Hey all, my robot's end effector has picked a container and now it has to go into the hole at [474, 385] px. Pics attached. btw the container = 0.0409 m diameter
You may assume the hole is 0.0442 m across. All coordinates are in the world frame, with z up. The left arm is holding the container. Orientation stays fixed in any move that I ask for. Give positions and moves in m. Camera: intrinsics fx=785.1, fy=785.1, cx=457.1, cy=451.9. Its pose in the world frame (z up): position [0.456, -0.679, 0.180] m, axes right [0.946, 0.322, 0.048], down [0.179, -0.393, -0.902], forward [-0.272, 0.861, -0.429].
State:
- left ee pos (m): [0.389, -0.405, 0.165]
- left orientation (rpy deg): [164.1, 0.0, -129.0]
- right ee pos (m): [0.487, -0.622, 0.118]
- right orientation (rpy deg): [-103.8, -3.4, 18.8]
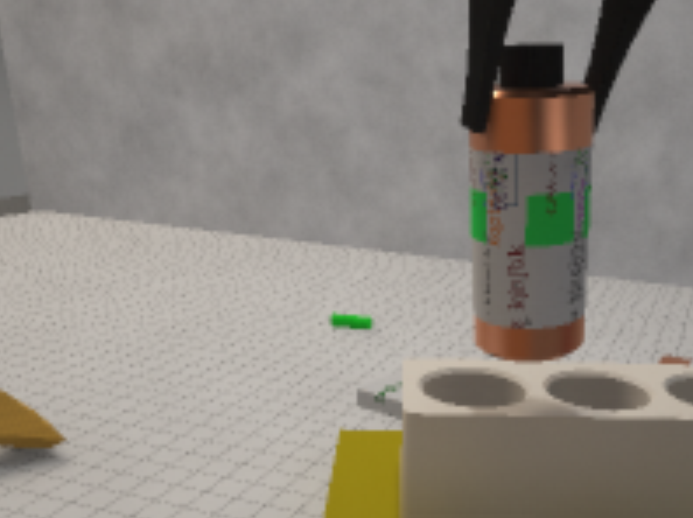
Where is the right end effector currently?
[0.487, -0.622, 0.118]

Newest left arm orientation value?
[164.1, 0.0, -129.0]

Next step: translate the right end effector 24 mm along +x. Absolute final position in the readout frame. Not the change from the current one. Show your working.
Now at [0.487, -0.622, 0.118]
Move by [0.024, 0.000, 0.000]
x: 0.487 + 0.024 = 0.511
y: -0.622 + 0.000 = -0.622
z: 0.118 + 0.000 = 0.118
=> [0.511, -0.622, 0.118]
